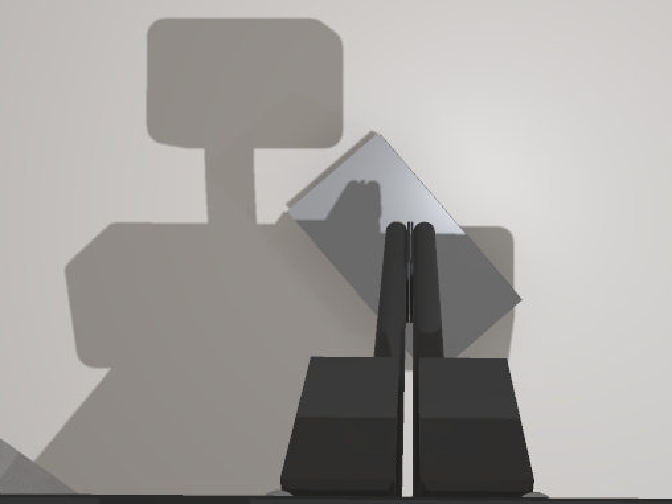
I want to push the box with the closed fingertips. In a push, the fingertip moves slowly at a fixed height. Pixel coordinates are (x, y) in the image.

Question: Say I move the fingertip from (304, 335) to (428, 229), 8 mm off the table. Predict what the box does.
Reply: It slides along with almost no turn.
